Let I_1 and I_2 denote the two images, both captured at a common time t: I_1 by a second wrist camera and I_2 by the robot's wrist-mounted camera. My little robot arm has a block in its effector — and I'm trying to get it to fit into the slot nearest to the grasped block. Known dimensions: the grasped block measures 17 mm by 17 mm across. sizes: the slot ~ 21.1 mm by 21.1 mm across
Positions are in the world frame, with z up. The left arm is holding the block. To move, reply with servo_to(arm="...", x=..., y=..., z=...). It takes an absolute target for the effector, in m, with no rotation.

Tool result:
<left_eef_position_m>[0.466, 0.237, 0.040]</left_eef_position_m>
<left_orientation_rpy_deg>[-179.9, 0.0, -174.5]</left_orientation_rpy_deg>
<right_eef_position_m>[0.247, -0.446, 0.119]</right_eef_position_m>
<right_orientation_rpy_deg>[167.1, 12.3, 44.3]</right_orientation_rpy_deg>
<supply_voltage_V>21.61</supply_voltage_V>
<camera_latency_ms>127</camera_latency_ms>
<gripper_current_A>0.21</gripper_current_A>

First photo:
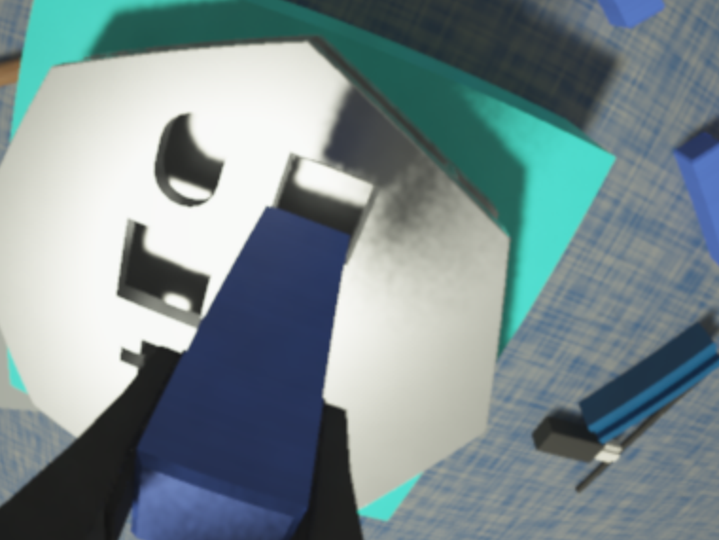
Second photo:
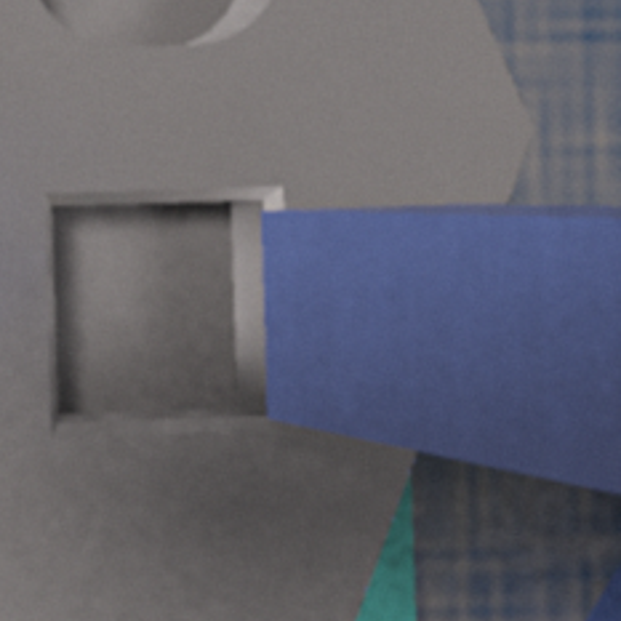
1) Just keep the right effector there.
servo_to(arm="right", x=0.247, y=-0.446, z=0.119)
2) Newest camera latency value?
127 ms
